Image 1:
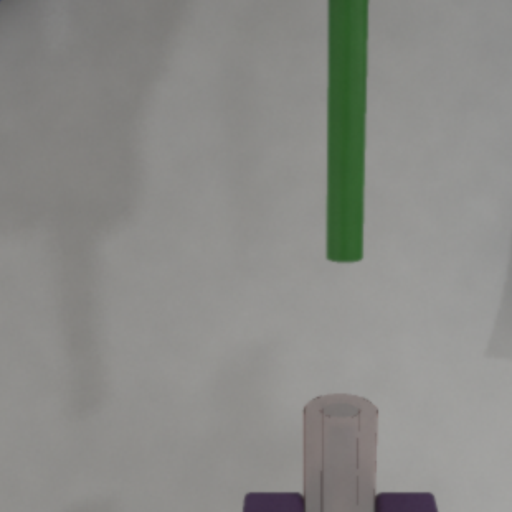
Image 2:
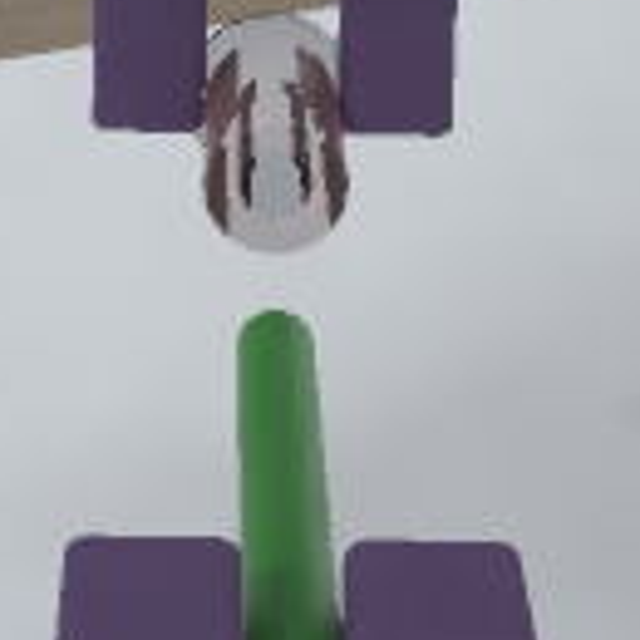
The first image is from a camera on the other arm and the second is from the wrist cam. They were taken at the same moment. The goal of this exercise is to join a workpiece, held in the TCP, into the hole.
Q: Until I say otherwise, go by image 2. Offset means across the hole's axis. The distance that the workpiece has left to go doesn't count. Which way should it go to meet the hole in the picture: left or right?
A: Right
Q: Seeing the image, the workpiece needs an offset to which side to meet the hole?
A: The right
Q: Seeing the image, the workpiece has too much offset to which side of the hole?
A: The left
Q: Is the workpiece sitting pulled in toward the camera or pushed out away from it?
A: Pushed out away from the camera, 3.4 mm.
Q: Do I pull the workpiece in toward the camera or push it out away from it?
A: Pull it in toward the camera, 3.4 mm.
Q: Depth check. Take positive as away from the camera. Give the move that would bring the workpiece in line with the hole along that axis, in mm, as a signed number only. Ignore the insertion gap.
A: -3.4
